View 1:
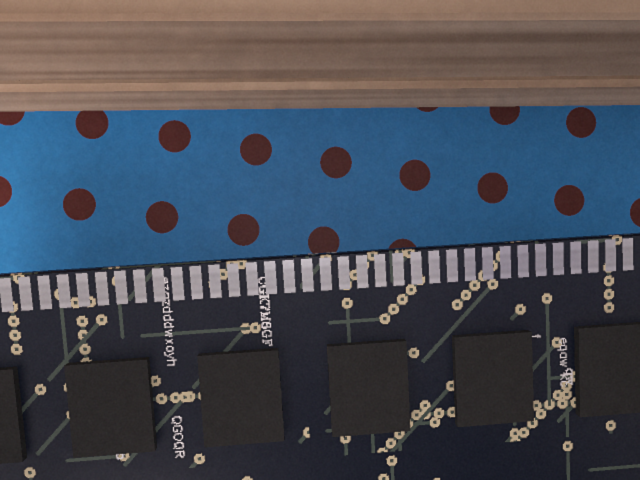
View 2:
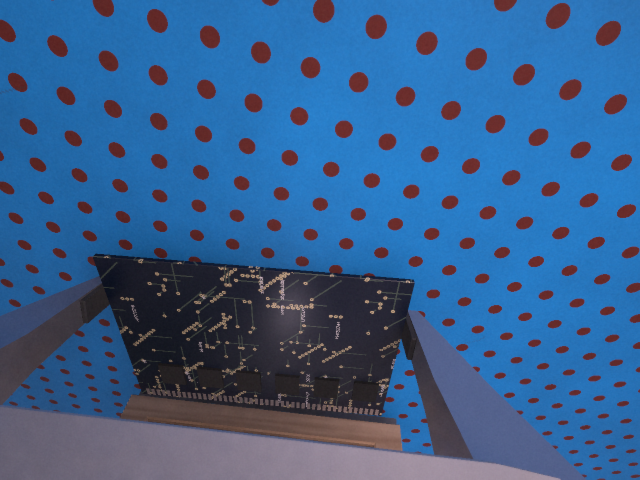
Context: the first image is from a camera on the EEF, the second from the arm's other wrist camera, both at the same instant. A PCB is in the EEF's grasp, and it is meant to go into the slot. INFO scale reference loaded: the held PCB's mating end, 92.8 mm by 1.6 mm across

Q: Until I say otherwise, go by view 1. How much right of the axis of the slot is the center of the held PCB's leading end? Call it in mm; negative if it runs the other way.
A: -0.2

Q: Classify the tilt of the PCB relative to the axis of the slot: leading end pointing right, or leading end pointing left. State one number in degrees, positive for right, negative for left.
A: -2

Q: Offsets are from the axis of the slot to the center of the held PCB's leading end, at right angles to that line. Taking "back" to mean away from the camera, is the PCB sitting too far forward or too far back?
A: too far back

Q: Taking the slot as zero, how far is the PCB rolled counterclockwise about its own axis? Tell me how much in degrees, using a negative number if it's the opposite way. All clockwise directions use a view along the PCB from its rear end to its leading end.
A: 0
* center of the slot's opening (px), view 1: (326, 83)
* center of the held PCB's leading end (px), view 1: (327, 253)
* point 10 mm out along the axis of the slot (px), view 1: (328, 181)
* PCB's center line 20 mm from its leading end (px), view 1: (337, 428)
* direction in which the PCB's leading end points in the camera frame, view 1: [-0.06, -0.99, -0.09]
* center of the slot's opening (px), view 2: (259, 434)
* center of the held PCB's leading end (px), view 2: (261, 403)
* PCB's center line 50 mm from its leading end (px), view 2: (254, 309)
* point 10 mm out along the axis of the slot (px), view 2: (259, 423)
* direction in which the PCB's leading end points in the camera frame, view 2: [-0.05, 0.84, 0.55]
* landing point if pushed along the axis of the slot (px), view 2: (261, 424)
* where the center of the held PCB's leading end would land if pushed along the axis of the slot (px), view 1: (324, 94)

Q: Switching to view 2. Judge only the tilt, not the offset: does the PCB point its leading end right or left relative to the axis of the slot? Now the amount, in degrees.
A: right, 1 degree

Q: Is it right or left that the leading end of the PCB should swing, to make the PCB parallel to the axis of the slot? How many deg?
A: left, 1 degree
